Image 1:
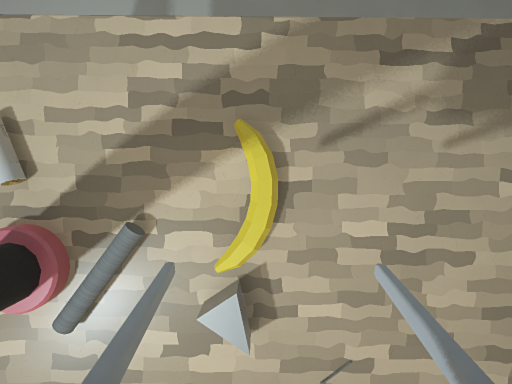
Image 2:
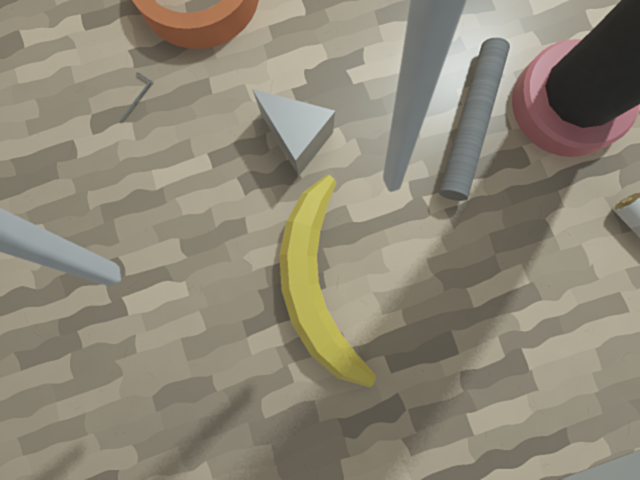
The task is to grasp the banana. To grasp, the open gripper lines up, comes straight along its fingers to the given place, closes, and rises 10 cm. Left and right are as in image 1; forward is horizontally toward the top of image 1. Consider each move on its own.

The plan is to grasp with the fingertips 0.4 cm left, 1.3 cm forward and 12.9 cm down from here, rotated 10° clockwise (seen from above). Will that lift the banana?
Yes.

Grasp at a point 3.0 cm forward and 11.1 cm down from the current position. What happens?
The fingers miss it, and close on air.

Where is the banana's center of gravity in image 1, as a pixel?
[254, 200]

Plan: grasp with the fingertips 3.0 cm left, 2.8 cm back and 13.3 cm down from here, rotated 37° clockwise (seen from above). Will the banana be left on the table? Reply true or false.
false
